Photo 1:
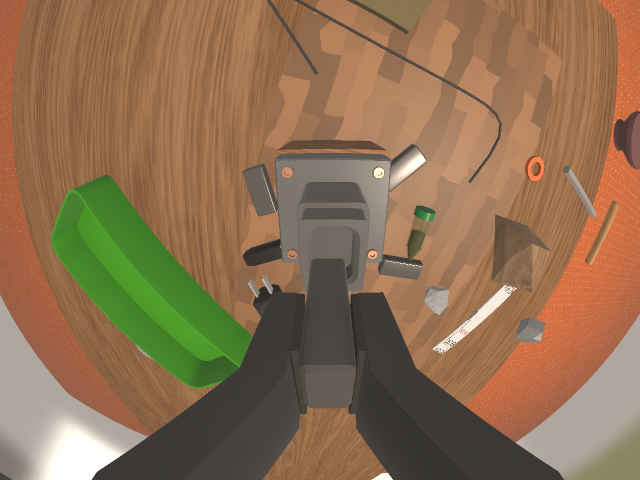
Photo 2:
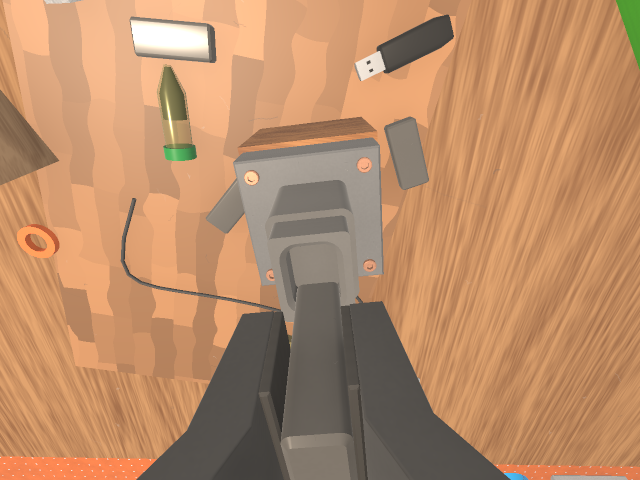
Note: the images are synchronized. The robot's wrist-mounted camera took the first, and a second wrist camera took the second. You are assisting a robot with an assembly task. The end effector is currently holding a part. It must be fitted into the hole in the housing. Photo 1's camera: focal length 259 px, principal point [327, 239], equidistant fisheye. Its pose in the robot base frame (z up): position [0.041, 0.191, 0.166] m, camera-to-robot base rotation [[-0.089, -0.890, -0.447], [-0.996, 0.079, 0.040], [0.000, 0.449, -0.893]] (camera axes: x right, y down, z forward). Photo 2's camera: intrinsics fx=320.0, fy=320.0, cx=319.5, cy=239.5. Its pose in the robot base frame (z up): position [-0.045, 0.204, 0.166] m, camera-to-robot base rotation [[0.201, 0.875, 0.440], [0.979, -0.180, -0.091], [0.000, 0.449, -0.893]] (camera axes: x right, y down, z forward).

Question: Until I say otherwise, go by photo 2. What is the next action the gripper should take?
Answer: Shift the part 1.8 mm left. Then guide it straight in.
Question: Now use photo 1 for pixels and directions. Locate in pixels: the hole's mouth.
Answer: [333, 258]
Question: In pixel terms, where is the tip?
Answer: [327, 280]
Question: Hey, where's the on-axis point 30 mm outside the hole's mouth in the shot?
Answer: [336, 329]
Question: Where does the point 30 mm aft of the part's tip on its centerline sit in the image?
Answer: [327, 373]
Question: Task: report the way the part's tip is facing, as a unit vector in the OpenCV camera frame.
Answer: [0.00, -0.45, 0.89]
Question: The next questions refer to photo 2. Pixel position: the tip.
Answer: [321, 308]
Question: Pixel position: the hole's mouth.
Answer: [314, 280]
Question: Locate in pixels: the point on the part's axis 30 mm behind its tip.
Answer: [321, 443]
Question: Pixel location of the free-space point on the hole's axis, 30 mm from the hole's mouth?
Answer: [311, 376]
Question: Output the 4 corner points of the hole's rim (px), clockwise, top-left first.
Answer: [283, 250], [335, 245], [342, 306], [294, 311]
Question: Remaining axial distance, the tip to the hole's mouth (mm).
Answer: 11.6 mm
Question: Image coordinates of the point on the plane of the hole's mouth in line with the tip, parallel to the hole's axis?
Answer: [320, 279]
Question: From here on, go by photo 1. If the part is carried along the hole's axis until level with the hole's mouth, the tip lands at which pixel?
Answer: [327, 258]
